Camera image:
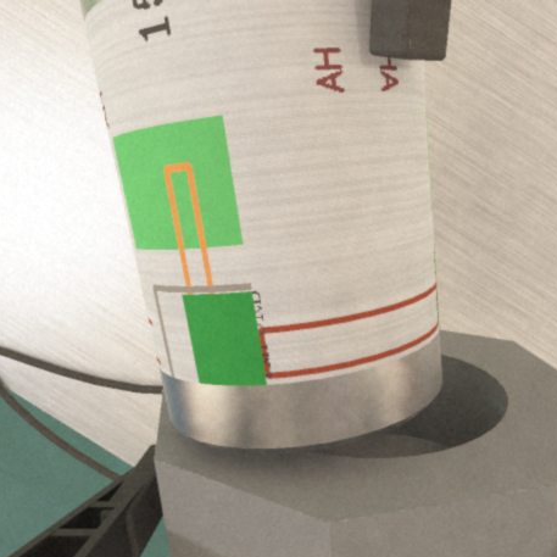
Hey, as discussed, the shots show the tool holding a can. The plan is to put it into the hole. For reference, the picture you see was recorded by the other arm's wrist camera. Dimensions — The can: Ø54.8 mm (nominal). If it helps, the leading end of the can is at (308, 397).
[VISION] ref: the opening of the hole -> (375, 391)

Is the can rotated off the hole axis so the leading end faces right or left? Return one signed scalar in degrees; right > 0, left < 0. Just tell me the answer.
5
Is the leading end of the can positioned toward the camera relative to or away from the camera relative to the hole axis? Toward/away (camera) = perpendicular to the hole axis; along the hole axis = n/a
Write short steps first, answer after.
Leading end at (308, 397), hole at (375, 391)
Gap along the axis ≈ 2.8 mm
Pushed straight in, it lands at (308, 409)
Its miss has a component of 15.4 px toward the camera
Scale that way ≈ 1.99 px/mm
Offset = 15.4 / 1.99 = 7.7 mm
Answer: toward
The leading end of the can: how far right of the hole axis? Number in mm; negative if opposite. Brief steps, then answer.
Leading end at (308, 397), hole at (375, 391)
Gap along the axis ≈ 2.8 mm
Pushed straight in, it lands at (308, 409)
Its miss has a component of 67.2 px left
Scale that way ≈ 4.68 px/mm
Offset = 67.2 / 4.68 = 14.4 mm
Answer: -14.4
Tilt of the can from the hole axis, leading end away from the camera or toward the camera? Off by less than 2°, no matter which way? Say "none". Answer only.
toward
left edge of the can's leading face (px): (186, 410)
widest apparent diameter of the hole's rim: 262 px
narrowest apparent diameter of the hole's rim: 111 px
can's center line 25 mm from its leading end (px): (291, 276)
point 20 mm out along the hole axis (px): (374, 303)
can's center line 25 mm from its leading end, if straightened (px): (301, 277)
